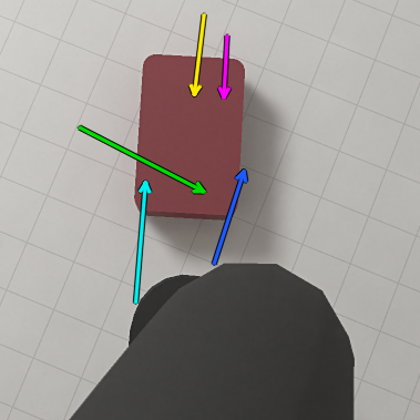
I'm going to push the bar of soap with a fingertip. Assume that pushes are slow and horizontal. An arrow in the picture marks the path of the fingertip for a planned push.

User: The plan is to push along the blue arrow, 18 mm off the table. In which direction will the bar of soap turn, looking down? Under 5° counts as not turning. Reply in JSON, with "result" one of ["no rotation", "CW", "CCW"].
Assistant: {"result": "CCW"}
